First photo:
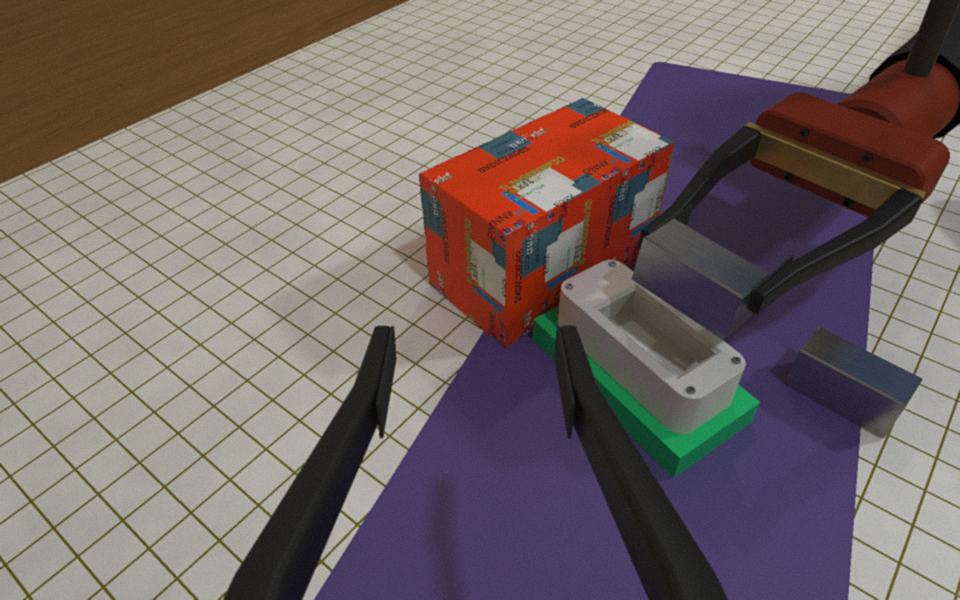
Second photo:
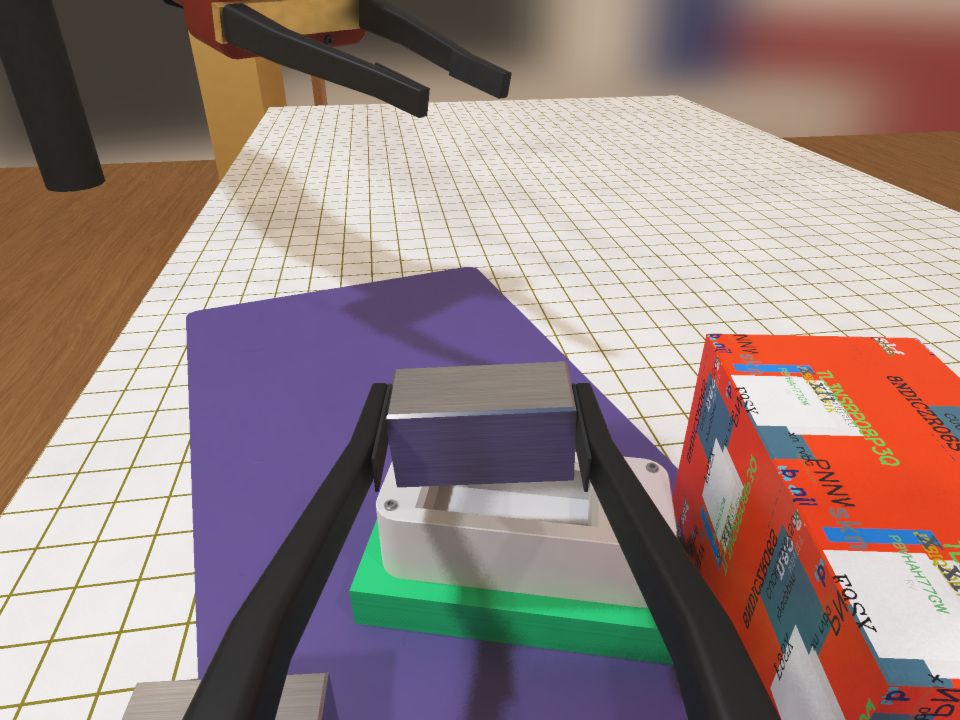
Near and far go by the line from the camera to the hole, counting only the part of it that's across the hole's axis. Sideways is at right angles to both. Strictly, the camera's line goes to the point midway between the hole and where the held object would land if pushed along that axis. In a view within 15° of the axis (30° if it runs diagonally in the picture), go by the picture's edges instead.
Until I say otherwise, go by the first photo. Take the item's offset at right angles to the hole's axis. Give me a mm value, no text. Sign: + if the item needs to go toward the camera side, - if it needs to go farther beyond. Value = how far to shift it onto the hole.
5

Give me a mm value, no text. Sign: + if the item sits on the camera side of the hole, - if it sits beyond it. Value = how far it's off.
-5

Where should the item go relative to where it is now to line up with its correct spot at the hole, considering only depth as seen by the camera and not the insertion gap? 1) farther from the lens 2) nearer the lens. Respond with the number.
2

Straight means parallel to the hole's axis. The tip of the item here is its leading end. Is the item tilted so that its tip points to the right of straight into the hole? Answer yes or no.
no

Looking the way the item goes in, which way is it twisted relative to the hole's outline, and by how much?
Counterclockwise, 8°

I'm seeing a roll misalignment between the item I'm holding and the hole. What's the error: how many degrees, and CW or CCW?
8° CCW

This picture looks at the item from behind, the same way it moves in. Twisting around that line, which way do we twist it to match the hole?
Clockwise.

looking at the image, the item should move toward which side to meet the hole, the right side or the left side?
the left side
